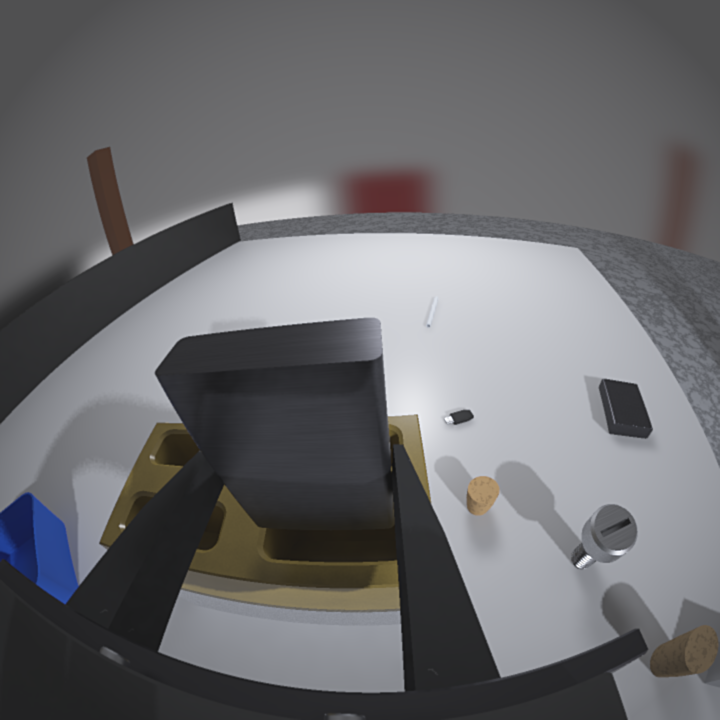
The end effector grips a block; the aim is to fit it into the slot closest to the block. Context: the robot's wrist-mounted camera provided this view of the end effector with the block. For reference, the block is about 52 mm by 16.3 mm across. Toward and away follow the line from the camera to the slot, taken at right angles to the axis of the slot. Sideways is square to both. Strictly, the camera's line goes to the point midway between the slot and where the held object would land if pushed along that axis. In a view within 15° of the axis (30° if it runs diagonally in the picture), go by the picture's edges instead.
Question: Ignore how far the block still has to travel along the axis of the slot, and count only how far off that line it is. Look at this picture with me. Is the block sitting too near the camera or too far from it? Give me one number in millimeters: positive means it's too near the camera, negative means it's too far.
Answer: -2.9 mm
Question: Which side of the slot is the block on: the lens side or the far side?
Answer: the far side
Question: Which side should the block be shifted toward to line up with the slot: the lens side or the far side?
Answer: the lens side
